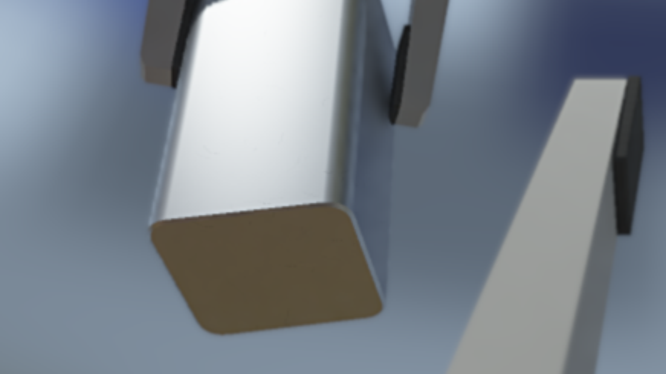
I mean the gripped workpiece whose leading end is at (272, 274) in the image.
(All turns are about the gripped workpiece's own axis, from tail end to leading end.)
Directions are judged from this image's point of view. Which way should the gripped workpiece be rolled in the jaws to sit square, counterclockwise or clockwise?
clockwise
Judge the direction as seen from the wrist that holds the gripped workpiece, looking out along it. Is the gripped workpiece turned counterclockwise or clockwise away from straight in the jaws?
clockwise
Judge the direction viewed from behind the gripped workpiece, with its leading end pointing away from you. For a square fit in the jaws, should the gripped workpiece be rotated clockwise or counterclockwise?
counterclockwise
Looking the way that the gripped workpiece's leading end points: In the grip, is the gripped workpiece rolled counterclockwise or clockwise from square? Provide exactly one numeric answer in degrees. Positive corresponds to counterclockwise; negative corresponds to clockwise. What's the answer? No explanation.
-21
